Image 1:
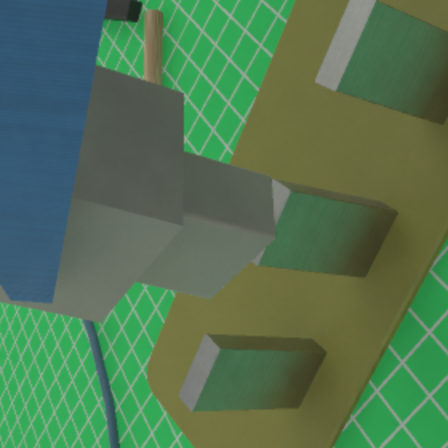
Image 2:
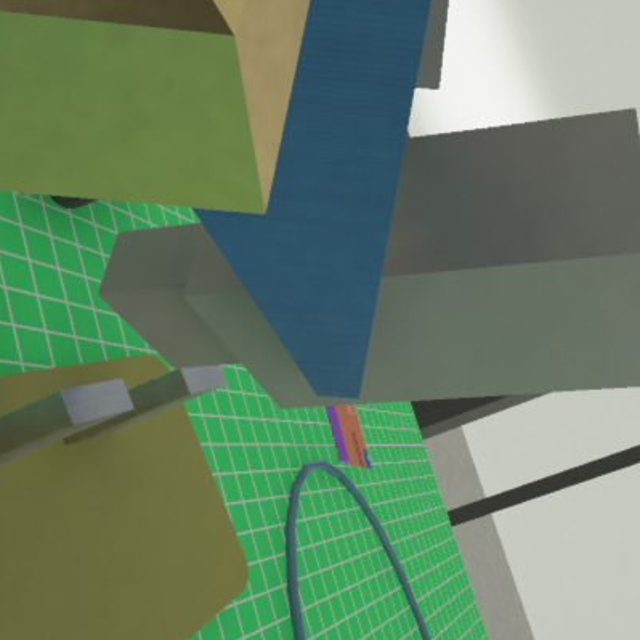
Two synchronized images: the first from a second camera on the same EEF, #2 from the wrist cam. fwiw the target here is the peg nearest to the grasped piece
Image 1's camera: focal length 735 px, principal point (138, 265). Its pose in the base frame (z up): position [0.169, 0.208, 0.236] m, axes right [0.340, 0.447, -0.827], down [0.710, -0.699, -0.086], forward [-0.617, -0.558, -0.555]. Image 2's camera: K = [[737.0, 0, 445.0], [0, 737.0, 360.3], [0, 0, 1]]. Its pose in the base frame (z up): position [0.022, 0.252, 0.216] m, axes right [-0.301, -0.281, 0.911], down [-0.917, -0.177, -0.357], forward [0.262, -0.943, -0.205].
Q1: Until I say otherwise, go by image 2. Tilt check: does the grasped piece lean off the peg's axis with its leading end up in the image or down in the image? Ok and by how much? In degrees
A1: 17° up
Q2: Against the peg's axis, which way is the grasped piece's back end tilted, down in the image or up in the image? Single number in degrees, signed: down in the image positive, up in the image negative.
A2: 17
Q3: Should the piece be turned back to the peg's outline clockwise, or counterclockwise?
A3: counterclockwise
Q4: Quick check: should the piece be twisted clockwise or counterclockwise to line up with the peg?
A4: counterclockwise
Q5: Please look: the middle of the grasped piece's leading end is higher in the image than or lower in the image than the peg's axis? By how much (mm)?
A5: 12.8 mm higher
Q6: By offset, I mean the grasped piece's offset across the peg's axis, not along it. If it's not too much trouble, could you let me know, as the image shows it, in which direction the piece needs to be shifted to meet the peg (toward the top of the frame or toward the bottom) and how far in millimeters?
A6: Toward the bottom of the frame, 12.8 mm
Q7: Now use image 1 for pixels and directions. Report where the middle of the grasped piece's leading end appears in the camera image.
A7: (239, 240)
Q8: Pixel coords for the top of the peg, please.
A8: (264, 222)
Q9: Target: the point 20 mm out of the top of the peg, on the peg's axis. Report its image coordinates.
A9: (193, 210)
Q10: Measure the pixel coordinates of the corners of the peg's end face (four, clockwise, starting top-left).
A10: (272, 178), (291, 190), (257, 266), (240, 252)
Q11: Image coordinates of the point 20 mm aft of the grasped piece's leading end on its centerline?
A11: (144, 215)
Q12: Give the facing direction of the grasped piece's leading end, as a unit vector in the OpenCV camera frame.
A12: [0.93, 0.22, 0.31]
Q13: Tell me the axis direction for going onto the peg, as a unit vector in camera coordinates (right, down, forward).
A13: [0.83, 0.09, 0.56]
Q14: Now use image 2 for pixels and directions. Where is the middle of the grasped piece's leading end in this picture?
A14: (147, 303)
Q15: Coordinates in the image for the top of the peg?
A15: (99, 400)
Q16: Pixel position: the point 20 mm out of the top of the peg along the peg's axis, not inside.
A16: (186, 362)
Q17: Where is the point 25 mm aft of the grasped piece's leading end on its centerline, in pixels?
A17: (273, 291)
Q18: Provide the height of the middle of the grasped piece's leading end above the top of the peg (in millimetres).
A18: 17.1
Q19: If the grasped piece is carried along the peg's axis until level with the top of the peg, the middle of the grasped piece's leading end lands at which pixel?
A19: (73, 337)
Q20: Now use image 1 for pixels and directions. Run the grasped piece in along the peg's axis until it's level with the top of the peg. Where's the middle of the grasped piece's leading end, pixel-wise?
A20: (301, 249)
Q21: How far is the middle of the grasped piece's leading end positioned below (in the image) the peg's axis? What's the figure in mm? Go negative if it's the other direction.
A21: 4.5
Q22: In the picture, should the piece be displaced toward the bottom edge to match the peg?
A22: No
